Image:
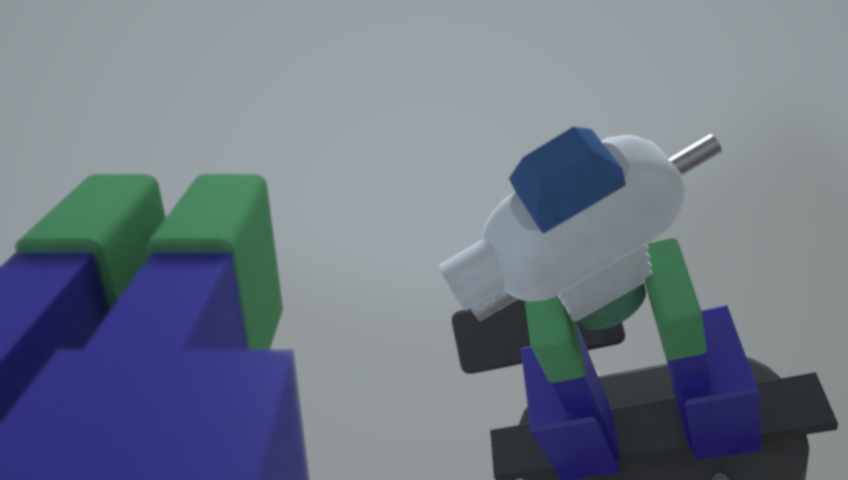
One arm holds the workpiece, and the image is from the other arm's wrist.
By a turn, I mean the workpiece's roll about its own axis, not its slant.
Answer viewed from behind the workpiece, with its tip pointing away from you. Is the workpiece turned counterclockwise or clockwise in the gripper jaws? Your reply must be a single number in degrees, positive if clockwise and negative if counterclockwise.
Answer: 19
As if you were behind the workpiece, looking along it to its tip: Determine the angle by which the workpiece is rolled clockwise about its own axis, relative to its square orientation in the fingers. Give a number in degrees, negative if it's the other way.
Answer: 19
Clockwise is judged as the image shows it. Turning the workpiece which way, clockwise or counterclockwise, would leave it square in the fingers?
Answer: clockwise
